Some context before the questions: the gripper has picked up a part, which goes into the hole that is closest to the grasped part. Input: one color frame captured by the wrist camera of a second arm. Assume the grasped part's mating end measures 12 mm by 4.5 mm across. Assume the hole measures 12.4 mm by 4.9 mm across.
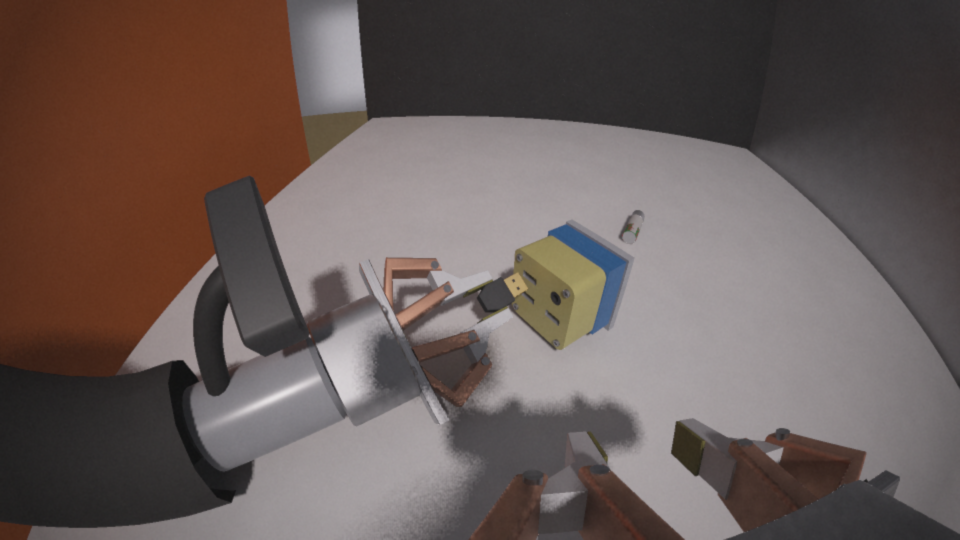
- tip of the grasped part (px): x=522, y=281
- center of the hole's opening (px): x=529, y=277
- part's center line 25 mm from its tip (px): x=488, y=300
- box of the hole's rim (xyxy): [522, 269, 536, 286]
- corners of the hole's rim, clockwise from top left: x=523, y=269, x=536, y=279, x=536, y=286, x=522, y=275
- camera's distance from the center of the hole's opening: 22.8 cm
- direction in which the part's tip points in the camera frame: [0.82, -0.43, 0.37]
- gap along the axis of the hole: 6.0 mm
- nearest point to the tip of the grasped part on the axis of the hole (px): x=522, y=281
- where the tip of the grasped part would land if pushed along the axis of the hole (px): x=529, y=277
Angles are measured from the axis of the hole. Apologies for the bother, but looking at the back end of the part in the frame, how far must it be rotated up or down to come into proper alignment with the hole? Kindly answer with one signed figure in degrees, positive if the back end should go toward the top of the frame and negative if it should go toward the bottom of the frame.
+4°
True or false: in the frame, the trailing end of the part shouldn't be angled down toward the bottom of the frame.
True
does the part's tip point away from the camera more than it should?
no
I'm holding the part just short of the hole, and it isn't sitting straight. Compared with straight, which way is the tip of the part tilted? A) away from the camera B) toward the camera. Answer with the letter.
B
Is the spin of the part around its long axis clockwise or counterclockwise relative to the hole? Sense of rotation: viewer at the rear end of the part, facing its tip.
clockwise
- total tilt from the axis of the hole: 6°
